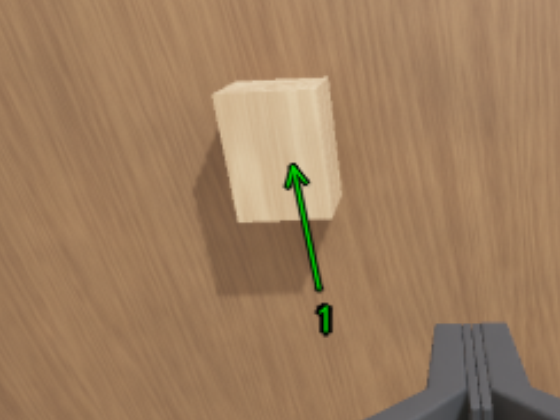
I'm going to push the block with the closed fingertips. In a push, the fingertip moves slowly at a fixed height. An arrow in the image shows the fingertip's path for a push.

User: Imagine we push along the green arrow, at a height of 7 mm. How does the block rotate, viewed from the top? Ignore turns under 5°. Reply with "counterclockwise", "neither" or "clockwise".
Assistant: neither
